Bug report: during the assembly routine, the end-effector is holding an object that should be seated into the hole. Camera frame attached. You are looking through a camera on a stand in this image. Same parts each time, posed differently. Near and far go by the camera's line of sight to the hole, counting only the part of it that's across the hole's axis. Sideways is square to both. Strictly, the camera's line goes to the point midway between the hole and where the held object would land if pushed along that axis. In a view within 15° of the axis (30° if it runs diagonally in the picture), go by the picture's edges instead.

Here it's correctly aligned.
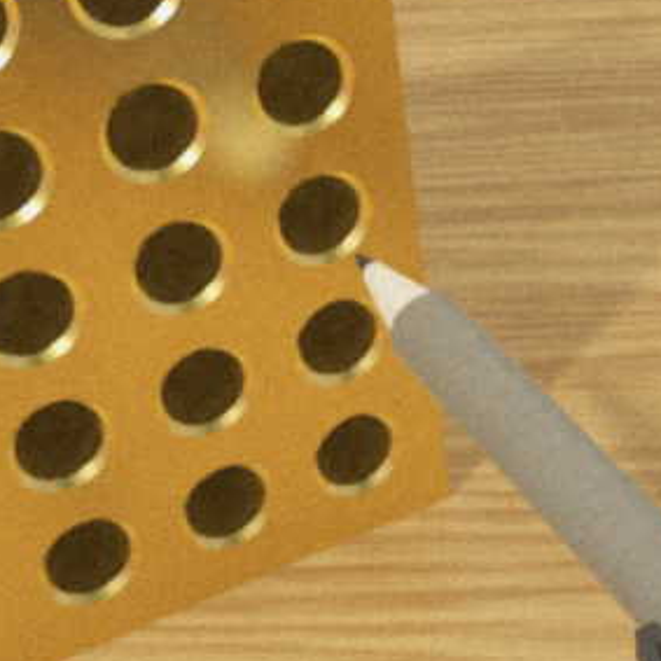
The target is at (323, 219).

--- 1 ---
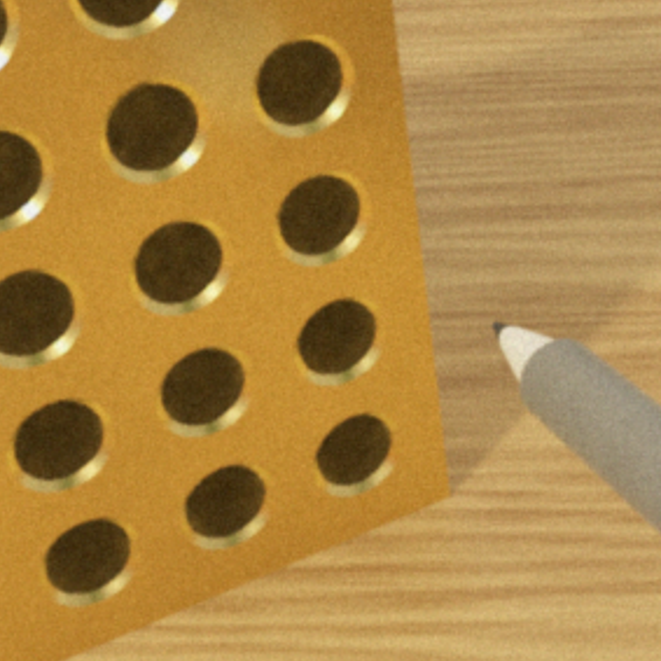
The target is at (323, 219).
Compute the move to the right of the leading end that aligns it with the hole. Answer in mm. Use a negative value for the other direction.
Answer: -8.8

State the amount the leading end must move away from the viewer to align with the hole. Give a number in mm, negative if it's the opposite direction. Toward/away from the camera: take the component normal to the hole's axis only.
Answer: -7.3

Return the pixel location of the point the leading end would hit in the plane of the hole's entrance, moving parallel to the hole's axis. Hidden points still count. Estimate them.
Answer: (377, 209)

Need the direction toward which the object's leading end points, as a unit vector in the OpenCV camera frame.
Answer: [-0.36, -0.20, 0.91]

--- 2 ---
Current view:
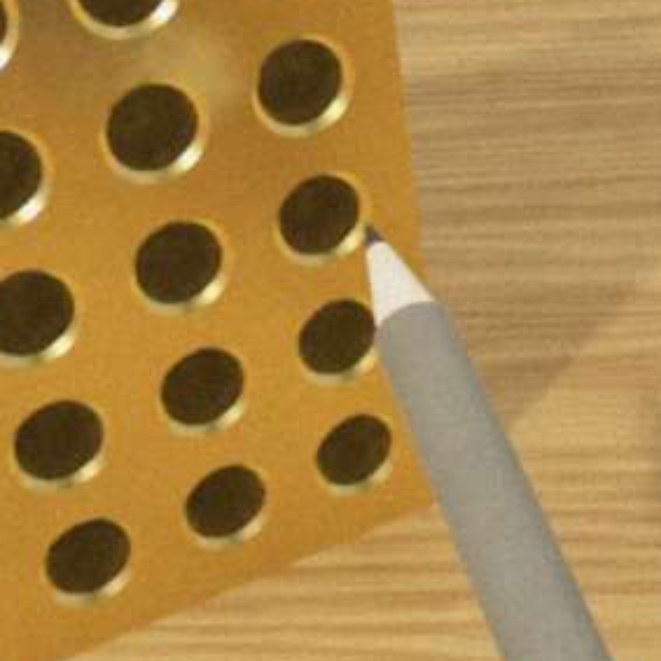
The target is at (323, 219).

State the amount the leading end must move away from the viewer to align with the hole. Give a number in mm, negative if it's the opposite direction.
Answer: 13.5

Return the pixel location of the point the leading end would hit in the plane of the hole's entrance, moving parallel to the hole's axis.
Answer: (300, 159)

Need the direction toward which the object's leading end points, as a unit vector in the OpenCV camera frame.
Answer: [-0.32, -0.57, 0.76]

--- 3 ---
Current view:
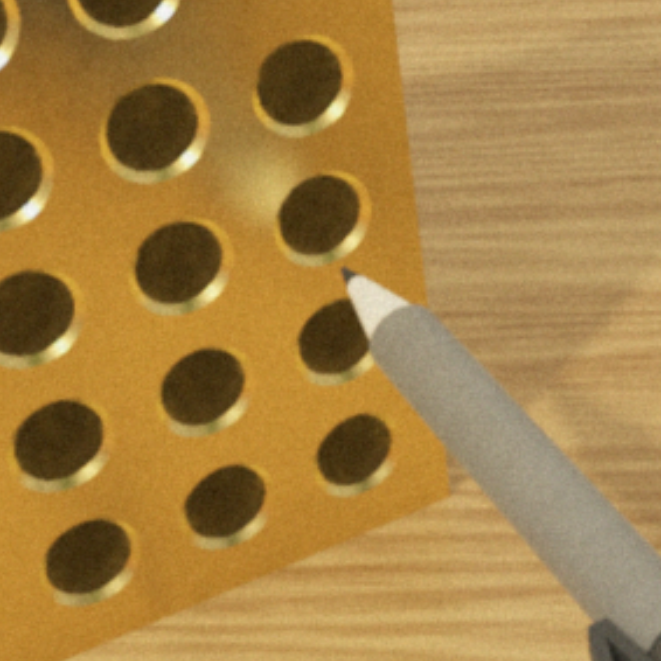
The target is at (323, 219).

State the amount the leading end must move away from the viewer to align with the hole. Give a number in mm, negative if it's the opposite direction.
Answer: -7.9

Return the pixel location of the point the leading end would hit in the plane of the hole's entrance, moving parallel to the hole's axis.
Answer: (331, 256)

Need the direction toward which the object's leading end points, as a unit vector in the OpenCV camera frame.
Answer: [-0.46, -0.37, 0.81]

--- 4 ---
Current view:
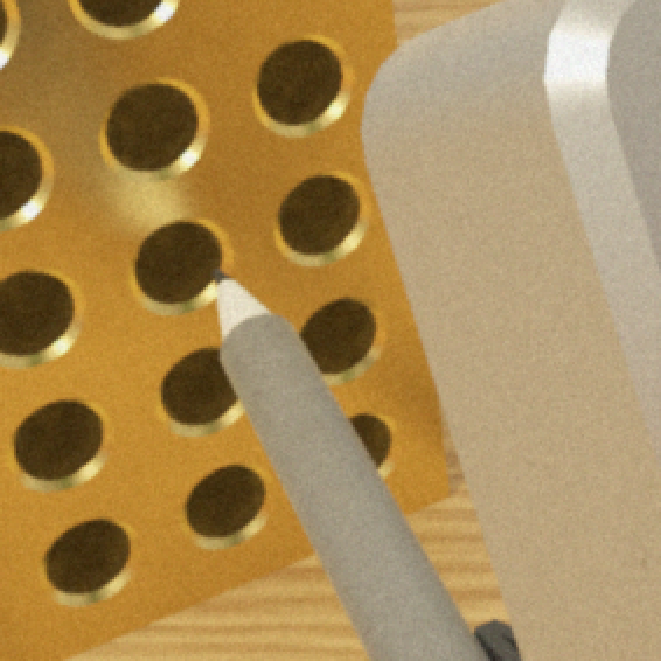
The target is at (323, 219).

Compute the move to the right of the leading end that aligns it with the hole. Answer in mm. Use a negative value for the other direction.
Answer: 21.1

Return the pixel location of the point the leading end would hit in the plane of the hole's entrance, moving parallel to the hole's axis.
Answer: (208, 260)

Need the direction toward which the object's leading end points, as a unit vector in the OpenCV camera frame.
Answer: [-0.39, -0.39, 0.83]

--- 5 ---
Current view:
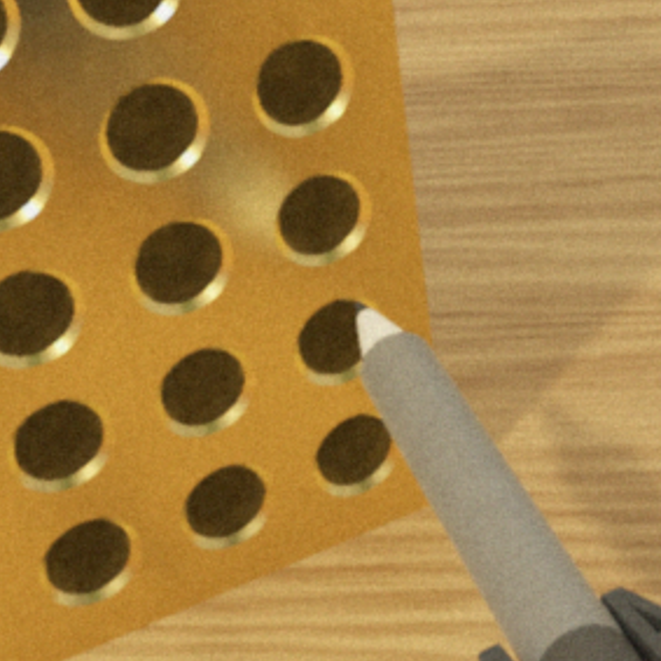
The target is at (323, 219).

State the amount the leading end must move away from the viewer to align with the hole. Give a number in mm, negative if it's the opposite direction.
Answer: -14.1

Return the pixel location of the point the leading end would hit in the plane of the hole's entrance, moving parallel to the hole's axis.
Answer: (339, 283)

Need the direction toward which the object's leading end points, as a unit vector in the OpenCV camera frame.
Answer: [-0.32, -0.30, 0.90]

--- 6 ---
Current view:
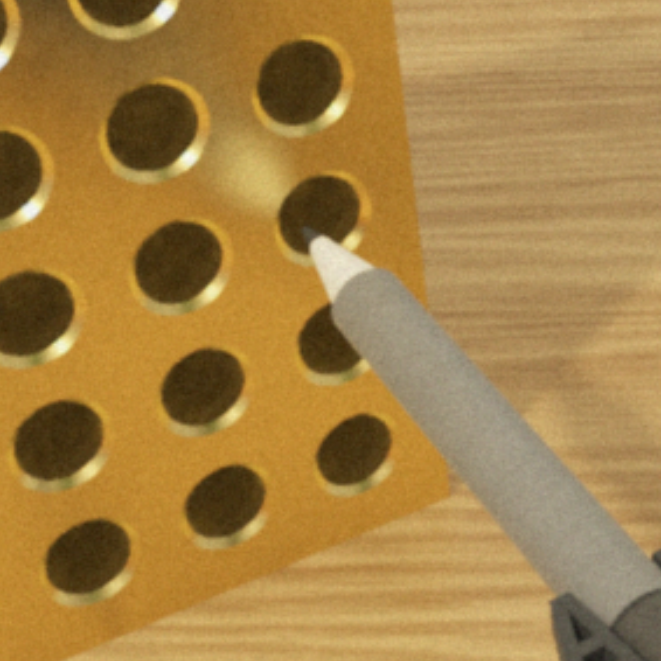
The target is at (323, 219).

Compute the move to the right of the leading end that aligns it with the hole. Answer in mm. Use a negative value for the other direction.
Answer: 3.8

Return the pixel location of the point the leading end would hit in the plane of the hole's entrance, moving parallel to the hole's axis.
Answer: (302, 226)

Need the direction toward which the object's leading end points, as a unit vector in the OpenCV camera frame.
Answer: [-0.48, -0.41, 0.78]

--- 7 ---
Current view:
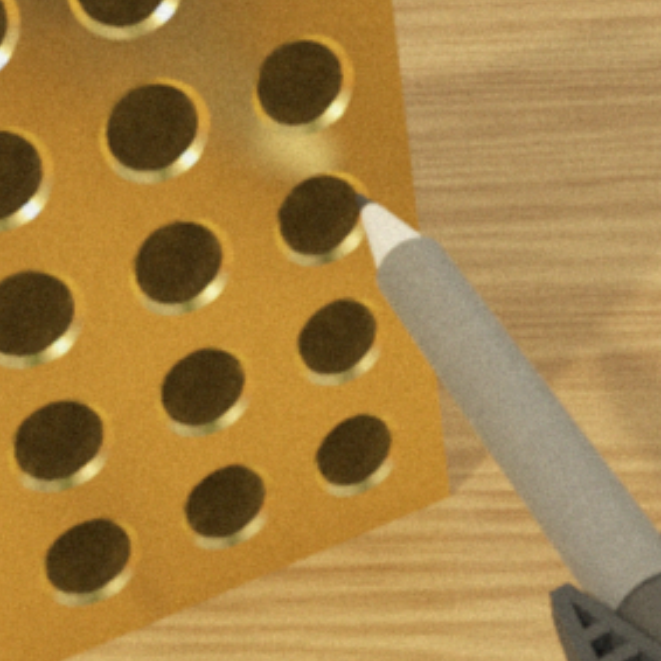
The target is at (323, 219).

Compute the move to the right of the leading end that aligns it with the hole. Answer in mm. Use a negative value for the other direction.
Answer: -8.0

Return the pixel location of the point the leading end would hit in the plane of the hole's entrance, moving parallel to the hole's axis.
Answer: (354, 190)

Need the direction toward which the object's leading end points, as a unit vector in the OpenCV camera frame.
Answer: [-0.40, -0.44, 0.80]
